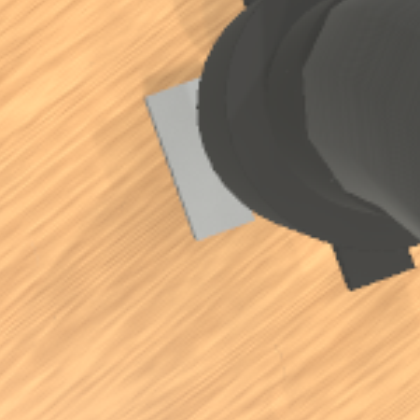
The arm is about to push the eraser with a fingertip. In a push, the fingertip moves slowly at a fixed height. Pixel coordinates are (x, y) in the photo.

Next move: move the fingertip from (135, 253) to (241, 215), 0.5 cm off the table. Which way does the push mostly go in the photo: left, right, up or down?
right

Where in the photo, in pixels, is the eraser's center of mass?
(198, 158)

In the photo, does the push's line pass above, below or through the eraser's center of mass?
Below it

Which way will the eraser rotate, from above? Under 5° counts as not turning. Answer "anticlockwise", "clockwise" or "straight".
anticlockwise
